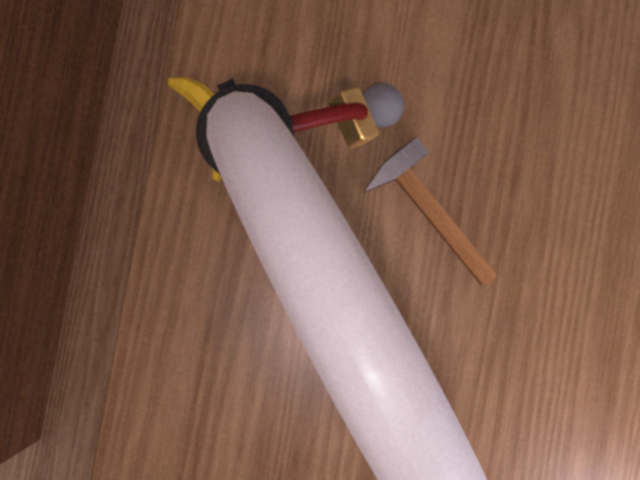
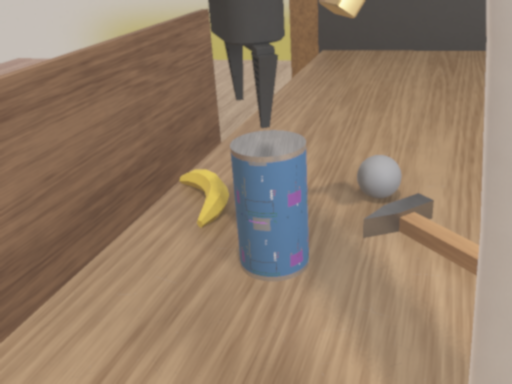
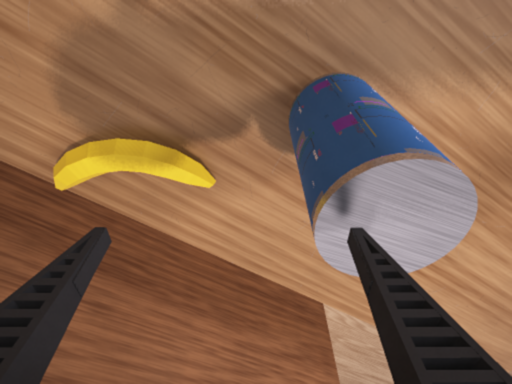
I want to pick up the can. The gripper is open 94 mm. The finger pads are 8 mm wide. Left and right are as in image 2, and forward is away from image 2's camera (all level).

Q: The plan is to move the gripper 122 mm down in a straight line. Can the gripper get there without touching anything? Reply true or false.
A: false
